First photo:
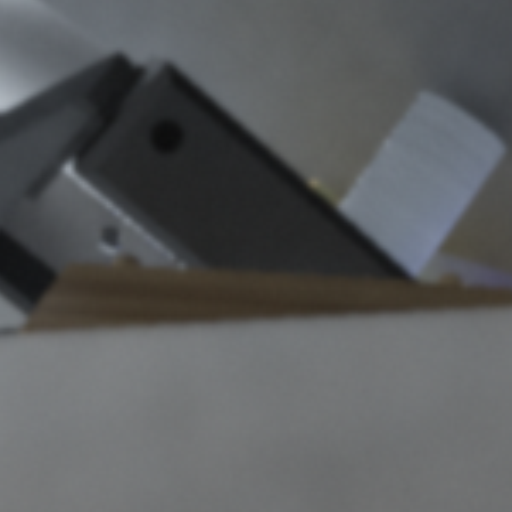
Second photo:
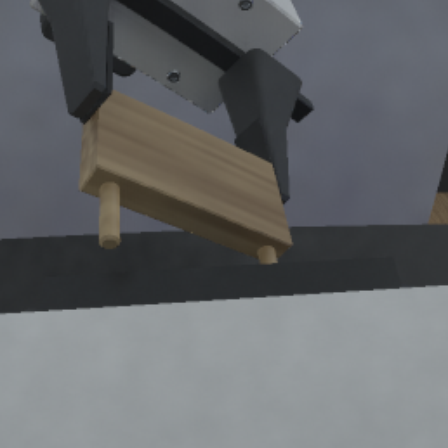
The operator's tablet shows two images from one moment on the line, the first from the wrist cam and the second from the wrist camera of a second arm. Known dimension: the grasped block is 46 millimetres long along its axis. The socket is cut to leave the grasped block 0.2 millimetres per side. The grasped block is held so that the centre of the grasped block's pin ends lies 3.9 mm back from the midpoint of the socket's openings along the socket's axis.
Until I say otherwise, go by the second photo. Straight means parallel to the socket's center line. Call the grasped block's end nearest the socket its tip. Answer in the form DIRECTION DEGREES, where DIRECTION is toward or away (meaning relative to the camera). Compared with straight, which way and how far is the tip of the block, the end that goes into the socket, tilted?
away 7

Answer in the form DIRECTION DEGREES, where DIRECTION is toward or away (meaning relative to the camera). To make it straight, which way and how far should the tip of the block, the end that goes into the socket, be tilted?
toward 7

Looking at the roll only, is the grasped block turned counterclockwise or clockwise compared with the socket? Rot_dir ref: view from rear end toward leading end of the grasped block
Counterclockwise

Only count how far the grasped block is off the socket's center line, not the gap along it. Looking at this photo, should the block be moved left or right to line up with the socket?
It should be moved left.

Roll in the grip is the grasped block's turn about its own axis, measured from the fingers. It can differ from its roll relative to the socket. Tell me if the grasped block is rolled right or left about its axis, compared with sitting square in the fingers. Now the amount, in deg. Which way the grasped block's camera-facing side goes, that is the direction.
Left, 7°

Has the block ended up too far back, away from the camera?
No

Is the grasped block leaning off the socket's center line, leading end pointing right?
Yes

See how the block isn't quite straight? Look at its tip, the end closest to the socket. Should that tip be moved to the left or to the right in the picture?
Left
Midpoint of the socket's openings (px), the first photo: [286, 239]
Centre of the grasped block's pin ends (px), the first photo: [288, 277]
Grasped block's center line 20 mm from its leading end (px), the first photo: [290, 316]
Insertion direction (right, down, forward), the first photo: [-0.14, -0.23, 0.96]
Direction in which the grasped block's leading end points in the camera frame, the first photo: [0.00, -0.27, 0.96]
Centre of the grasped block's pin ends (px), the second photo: [199, 275]
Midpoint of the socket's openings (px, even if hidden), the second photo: [188, 301]
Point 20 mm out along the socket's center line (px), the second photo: [189, 237]
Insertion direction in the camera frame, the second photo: [0.01, 0.72, -0.69]
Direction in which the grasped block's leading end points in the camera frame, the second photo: [0.10, 0.79, -0.60]
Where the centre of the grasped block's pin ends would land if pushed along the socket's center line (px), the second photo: [199, 289]
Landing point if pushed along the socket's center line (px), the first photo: [283, 271]
